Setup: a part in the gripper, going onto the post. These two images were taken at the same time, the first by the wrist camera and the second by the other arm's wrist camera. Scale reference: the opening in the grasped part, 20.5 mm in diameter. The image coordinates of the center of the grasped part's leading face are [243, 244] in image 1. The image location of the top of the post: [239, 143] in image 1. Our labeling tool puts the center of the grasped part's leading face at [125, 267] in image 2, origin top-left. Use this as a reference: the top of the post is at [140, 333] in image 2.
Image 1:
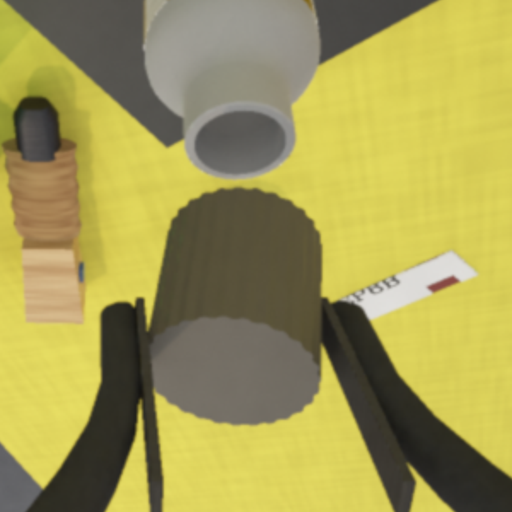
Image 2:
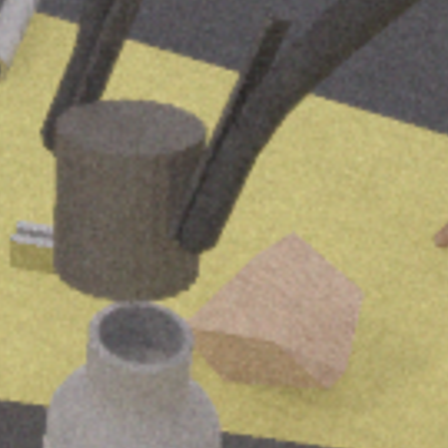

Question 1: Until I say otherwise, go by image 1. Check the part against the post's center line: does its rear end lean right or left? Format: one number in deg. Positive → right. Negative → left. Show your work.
Leading end at [243, 244]
20 mm back along its center line: [233, 341]
If it were straight, that would be at [253, 353]
The difference has a component of 18.4 px left
At about 7.01 px/mm, that's 18.4 / 7.01 = 2.6 mm
Its rear end leans asin(2.6 / 20) = 7° that way, so its leading end points right
=> -7

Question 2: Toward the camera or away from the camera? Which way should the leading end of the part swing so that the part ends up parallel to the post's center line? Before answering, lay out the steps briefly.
Leading end at [243, 244]
20 mm back along its center line: [233, 341]
If it were straight, that would be at [253, 353]
The difference has a component of 10.3 px toward the camera
At about 3.62 px/mm, that's 10.3 / 3.62 = 2.8 mm
Its rear end leans asin(2.8 / 20) = 8° that way, so its leading end points away from the camera
=> Toward

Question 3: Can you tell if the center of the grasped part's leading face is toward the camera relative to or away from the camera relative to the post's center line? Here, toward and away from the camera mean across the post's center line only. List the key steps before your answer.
Image 1: leading end at [243, 244], post at [239, 143]
Image 2: leading end at [125, 267], post at [140, 333]
Let g be the gap along the axis, d the offset away from image 1's camera, and s the offset to the right in image 1
s ≈ -1.0 mm
In image 1 it looks 16.1 mm out along the axis: 0.72 g + 0.7 d = 16.1
In image 2 it looks 10.7 mm out along the axis: 0.75 g - 0.57 d - 0.35 s = 10.7
Solving: g = 17.6 mm, d = 4.9 mm
=> Away
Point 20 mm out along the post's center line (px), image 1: [248, 236]
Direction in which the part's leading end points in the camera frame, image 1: [0.20, -0.67, 0.72]
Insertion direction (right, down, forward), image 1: [0.04, -0.76, 0.65]
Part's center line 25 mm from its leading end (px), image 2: [130, 130]
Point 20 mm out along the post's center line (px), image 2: [148, 244]
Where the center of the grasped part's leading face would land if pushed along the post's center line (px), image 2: [120, 345]
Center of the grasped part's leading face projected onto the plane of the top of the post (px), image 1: [236, 164]

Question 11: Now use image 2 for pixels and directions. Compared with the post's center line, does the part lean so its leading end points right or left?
Right

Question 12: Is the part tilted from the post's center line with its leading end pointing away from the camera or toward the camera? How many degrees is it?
Toward, 11 degrees

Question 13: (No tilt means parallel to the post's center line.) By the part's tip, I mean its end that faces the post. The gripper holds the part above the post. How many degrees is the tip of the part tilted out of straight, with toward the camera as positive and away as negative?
+11°
